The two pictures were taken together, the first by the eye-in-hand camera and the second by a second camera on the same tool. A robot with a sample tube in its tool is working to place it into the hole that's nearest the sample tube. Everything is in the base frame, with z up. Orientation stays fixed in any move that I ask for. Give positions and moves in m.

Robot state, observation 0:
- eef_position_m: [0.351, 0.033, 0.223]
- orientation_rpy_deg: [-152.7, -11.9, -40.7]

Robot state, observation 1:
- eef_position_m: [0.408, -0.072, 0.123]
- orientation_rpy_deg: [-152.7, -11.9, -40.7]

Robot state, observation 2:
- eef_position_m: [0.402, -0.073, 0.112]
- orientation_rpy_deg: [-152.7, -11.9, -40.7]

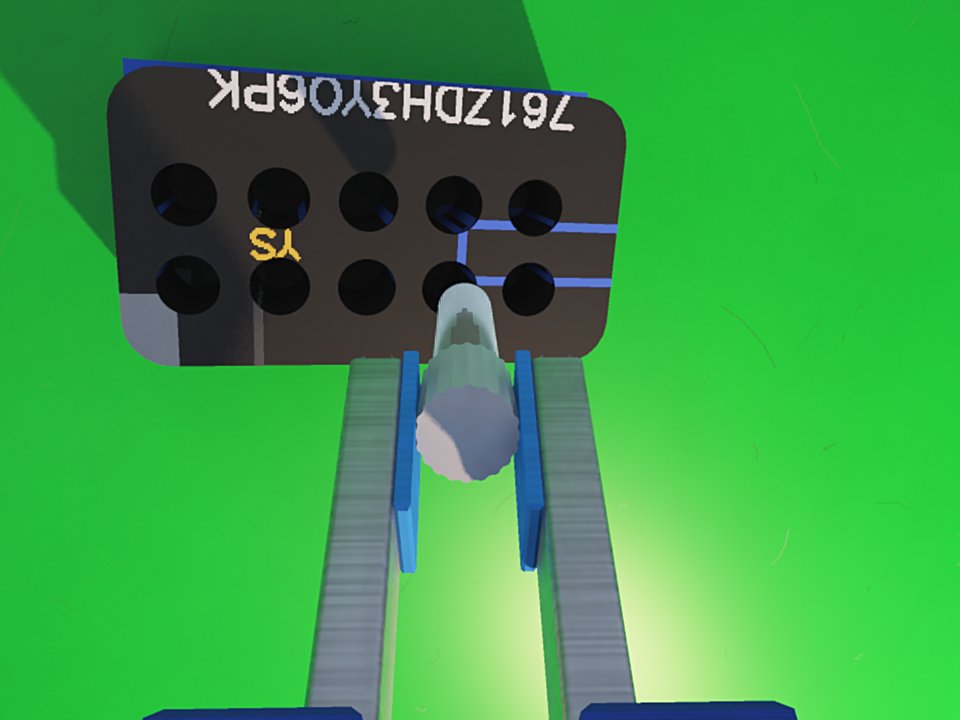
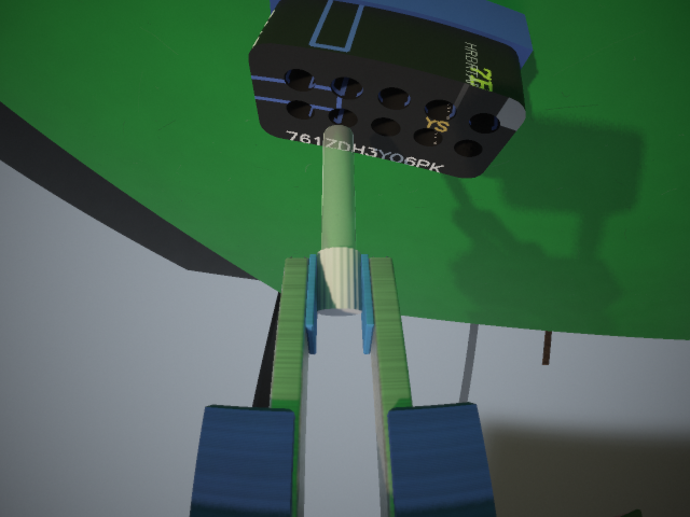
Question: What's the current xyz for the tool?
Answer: [0.402, -0.073, 0.112]
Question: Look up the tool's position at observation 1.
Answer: [0.408, -0.072, 0.123]
